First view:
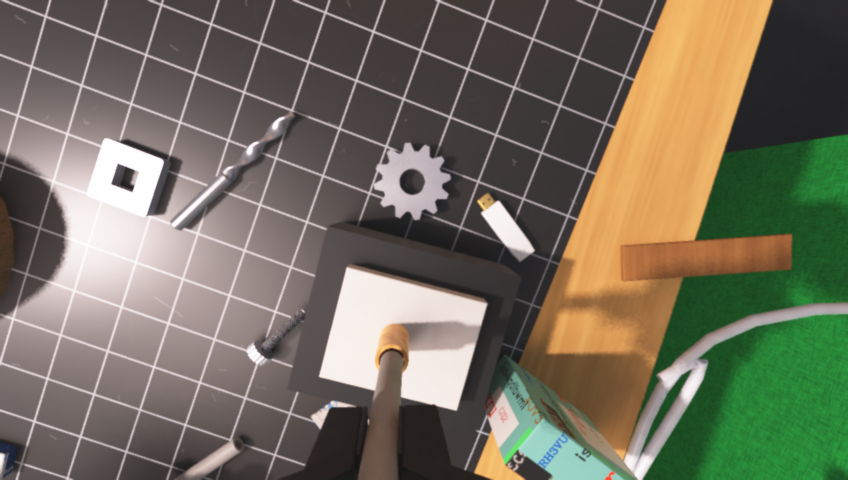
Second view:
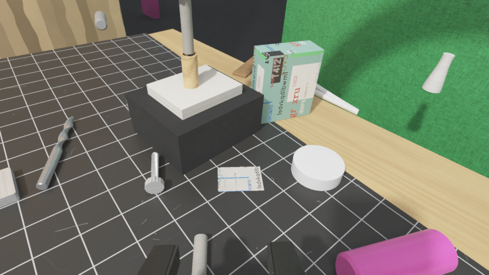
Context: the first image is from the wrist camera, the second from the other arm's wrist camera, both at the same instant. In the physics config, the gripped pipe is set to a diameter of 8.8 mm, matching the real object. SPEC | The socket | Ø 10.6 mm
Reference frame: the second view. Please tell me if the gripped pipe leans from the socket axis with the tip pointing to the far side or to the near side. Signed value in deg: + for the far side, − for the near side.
0
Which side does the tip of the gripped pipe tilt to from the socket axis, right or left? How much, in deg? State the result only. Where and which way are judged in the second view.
0°
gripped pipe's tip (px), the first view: (391, 361)
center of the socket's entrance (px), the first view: (391, 361)
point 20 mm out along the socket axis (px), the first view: (389, 382)
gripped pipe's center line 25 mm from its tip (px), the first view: (388, 389)
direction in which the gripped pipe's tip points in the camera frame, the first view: [-0.02, -0.10, 0.99]
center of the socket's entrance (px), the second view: (189, 53)
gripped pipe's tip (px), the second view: (188, 52)
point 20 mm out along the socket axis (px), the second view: (187, 29)
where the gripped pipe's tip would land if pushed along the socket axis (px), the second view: (188, 53)
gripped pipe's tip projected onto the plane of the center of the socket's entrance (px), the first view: (391, 360)
